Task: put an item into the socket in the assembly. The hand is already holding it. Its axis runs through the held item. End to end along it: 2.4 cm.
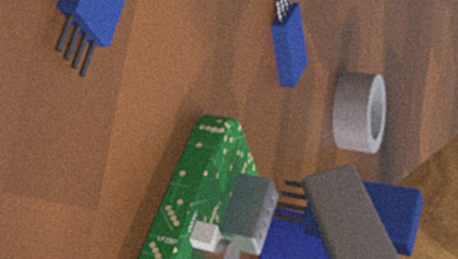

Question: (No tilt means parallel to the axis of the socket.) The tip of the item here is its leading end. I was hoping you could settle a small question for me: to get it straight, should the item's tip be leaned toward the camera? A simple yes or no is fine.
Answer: Yes
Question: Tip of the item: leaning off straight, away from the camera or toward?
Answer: Away
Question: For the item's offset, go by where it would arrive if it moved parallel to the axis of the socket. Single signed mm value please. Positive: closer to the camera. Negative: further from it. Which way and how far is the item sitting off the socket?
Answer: -2.3
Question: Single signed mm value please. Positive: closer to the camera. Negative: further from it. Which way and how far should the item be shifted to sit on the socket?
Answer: 2.3
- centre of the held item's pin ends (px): (279, 198)
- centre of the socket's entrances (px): (266, 216)
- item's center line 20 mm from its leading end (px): (392, 218)
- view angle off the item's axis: 68.3°
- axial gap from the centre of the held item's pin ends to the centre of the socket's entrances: 1.2 mm
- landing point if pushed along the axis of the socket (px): (273, 197)
